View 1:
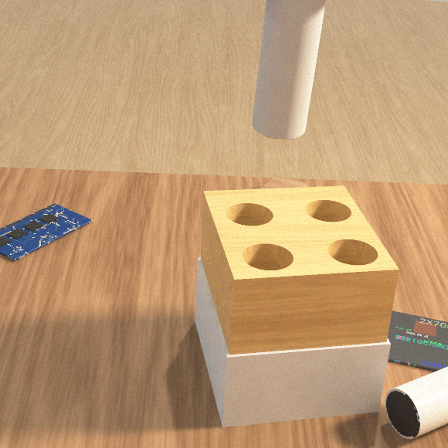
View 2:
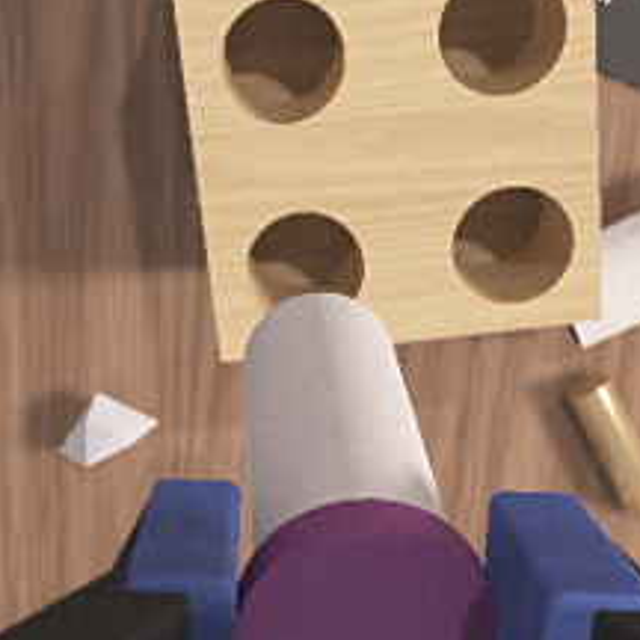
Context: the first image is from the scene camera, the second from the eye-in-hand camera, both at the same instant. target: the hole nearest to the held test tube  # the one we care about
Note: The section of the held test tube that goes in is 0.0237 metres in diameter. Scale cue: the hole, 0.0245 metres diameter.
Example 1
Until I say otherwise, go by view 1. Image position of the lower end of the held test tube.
(278, 128)

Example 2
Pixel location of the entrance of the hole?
(267, 256)

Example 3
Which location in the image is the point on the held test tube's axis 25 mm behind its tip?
(285, 75)

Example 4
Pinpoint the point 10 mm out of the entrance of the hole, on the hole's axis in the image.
(269, 238)

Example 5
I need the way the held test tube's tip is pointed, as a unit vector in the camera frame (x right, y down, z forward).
[-0.11, 0.82, 0.56]

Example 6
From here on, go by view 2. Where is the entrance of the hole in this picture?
(304, 270)

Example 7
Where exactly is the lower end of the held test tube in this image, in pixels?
(317, 360)

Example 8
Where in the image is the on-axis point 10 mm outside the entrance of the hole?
(306, 283)

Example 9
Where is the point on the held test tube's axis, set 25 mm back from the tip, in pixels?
(329, 430)

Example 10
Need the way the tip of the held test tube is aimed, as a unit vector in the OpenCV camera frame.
[0.02, -0.44, 0.90]

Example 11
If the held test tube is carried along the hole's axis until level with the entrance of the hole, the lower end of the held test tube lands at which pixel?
(306, 260)

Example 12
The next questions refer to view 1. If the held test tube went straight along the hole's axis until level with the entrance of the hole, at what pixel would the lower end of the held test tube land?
(267, 254)

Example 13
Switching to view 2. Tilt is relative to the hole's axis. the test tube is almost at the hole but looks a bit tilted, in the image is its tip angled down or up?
its tip is angled up.

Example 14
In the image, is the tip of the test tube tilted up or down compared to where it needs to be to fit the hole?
up

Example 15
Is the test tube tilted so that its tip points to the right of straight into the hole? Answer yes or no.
no

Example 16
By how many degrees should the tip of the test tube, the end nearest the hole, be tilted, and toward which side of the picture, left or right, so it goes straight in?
2° to the right

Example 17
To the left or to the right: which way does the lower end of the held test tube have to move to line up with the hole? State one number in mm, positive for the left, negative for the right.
+0.2

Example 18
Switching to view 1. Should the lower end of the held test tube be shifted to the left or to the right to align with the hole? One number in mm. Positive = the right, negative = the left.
+0.1
